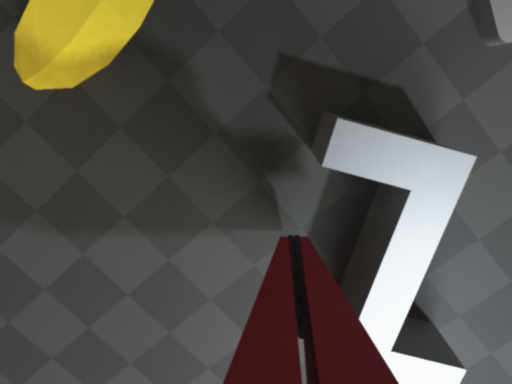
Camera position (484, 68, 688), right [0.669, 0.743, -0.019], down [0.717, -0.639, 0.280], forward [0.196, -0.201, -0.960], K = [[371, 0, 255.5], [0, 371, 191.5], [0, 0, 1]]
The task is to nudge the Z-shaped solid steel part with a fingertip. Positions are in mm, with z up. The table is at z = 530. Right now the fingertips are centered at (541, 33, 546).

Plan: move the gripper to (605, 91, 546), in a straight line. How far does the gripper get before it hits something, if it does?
About 16 mm

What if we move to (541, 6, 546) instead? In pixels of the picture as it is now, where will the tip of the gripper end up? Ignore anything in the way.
(243, 286)
